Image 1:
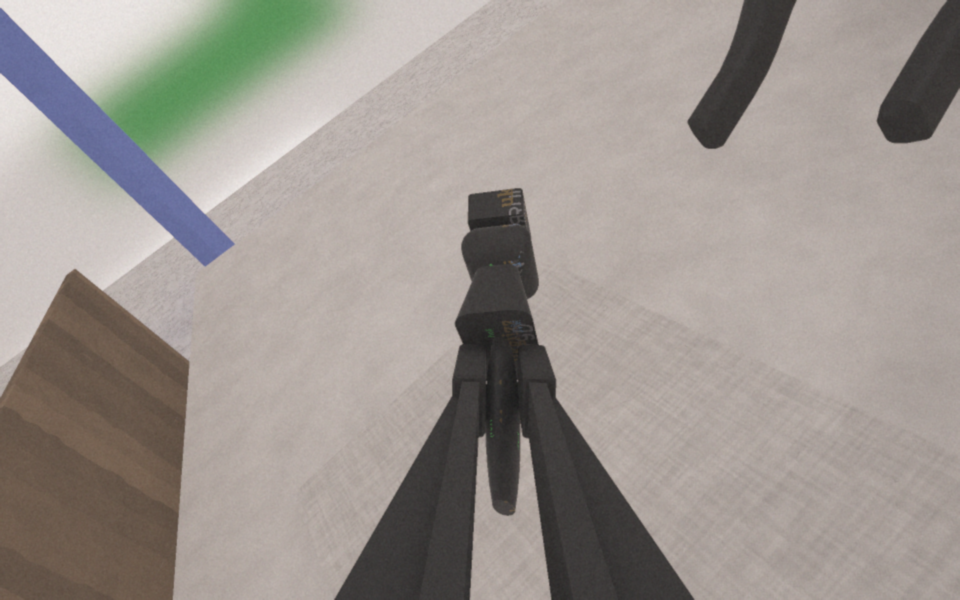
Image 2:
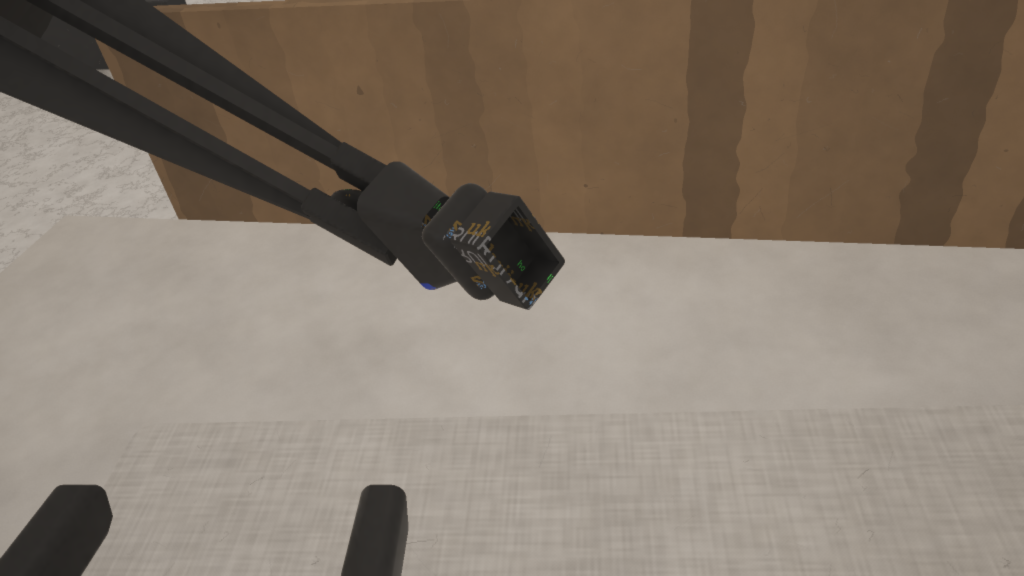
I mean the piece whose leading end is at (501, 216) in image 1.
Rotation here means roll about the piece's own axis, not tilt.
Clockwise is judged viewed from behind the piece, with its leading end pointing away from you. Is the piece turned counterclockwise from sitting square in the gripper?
Yes

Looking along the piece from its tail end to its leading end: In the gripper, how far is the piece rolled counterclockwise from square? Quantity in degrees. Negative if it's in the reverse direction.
10

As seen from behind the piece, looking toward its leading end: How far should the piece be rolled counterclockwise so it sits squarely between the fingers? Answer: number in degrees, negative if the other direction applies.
-10
